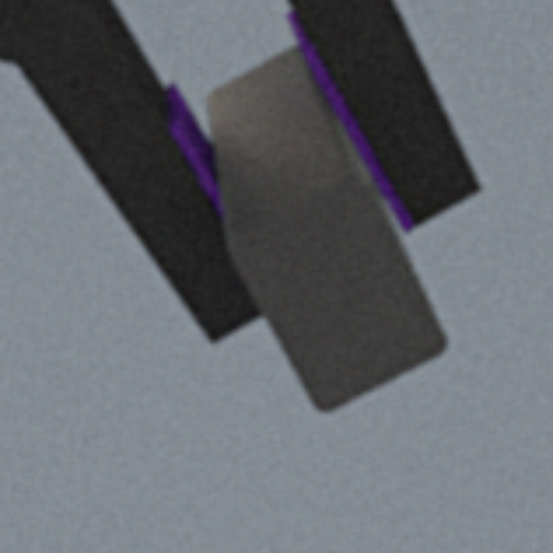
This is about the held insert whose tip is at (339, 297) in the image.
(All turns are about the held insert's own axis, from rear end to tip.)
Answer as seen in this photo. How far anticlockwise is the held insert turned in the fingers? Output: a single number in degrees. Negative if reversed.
-2
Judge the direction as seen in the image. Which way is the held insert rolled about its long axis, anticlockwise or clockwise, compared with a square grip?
Clockwise
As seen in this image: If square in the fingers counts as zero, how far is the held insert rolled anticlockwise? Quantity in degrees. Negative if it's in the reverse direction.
-2
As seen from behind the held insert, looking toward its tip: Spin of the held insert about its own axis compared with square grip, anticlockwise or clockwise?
Anticlockwise
